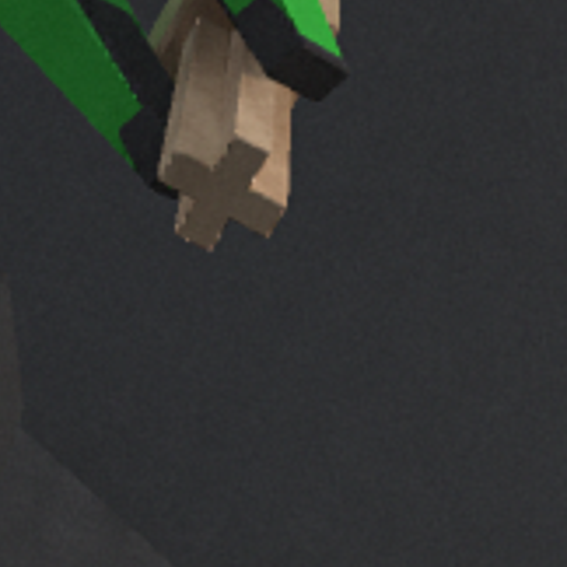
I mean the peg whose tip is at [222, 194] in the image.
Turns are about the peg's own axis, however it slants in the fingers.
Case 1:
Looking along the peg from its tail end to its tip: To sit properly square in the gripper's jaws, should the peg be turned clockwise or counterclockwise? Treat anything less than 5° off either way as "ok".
counterclockwise

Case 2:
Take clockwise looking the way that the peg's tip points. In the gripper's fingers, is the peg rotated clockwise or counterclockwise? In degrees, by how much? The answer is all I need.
clockwise, 15°

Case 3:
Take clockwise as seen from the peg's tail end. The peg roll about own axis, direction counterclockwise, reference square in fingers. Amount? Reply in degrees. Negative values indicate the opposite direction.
-15
